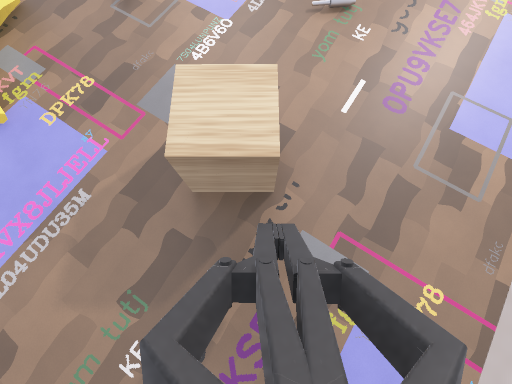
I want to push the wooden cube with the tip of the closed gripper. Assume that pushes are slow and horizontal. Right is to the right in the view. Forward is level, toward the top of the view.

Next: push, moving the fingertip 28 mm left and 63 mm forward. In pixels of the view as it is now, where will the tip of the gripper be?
(231, 138)

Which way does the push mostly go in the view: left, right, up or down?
up

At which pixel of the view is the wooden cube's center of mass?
(230, 135)

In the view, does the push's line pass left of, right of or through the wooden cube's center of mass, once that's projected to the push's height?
Through it

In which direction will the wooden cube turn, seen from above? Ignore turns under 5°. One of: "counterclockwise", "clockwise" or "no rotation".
no rotation
